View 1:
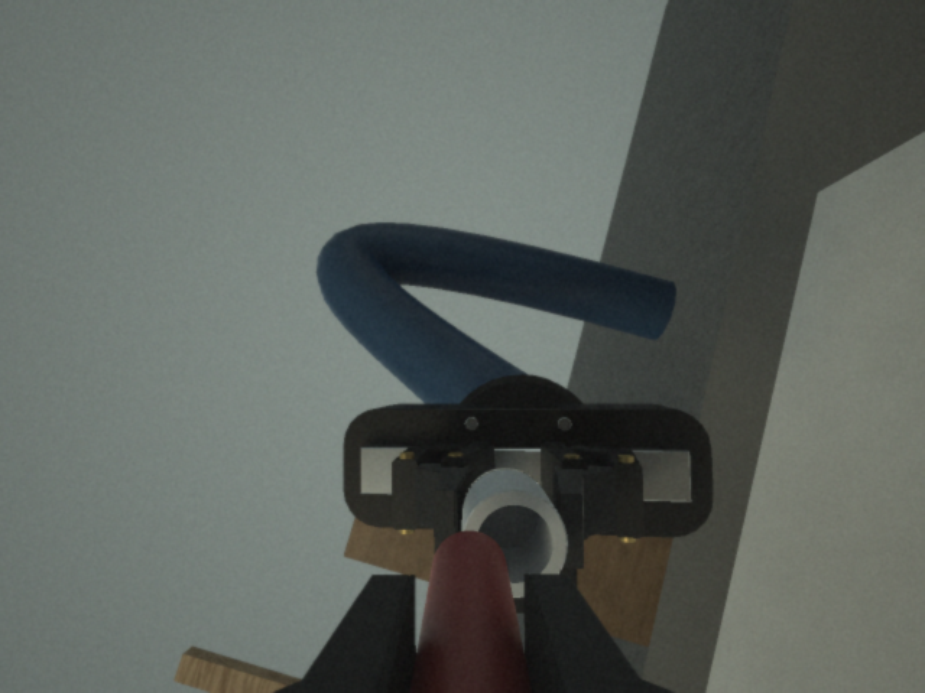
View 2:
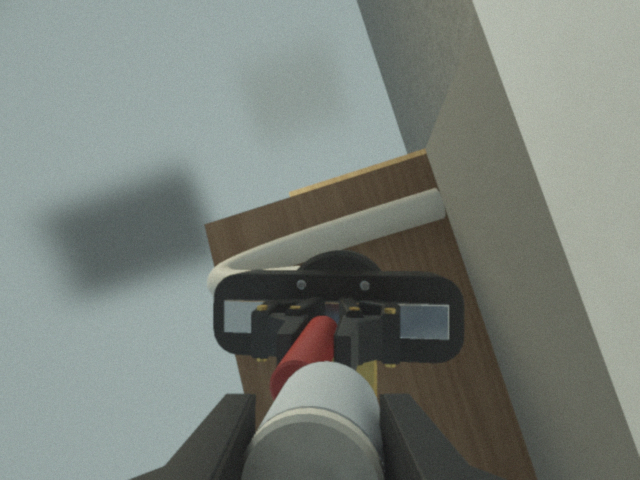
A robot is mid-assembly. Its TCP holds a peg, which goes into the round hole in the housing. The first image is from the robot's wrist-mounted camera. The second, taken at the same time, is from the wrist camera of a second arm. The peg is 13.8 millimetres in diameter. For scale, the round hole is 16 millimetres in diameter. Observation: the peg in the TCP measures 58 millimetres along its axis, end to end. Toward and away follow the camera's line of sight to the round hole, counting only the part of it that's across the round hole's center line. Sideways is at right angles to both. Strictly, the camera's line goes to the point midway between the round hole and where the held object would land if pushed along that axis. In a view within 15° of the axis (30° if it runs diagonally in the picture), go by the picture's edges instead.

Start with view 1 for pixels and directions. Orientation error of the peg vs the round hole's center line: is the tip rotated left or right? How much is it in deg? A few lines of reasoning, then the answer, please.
Tip at [469, 566]
30 mm back along its center line: [470, 659]
If it were straight, that would be at [470, 655]
The difference has a component of 0.2 px left
At about 7.83 px/mm, that's 0.2 / 7.83 = 0.0 mm
Its rear end leans asin(0.0 / 30) = 0° that way
Final answer: 0 degrees
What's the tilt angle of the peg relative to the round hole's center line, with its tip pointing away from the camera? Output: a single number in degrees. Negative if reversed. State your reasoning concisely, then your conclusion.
Tip at [469, 566]
30 mm back along its center line: [470, 659]
If it were straight, that would be at [470, 655]
The difference has a component of 3.5 px away from the camera
At about 8.07 px/mm, that's 3.5 / 8.07 = 0.4 mm
Its rear end leans asin(0.4 / 30) = 1° that way, so its tip points toward the camera
Final answer: -1
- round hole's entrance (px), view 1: [514, 543]
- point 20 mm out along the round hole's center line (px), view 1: [525, 583]
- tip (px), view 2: [295, 388]
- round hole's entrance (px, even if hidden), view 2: [328, 412]
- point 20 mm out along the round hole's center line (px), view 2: [335, 379]
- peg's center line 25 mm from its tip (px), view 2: [310, 357]
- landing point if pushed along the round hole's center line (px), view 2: [285, 408]
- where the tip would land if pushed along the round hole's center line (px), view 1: [469, 546]
